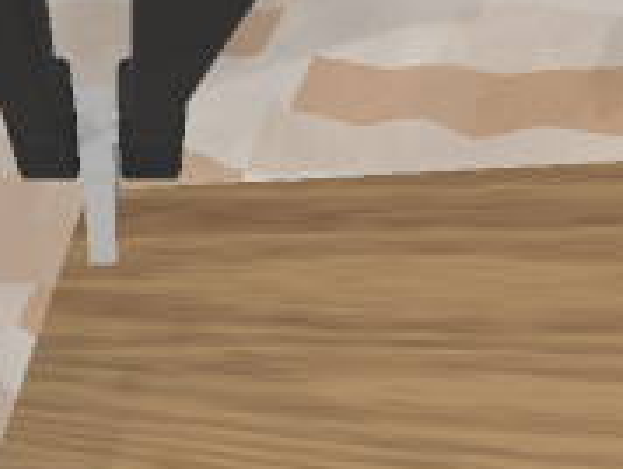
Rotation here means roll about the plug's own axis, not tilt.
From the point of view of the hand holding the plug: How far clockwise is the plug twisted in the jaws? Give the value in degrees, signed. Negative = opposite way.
-5
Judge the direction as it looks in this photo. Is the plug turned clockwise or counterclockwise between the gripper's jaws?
Counterclockwise
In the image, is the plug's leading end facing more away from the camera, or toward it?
Away
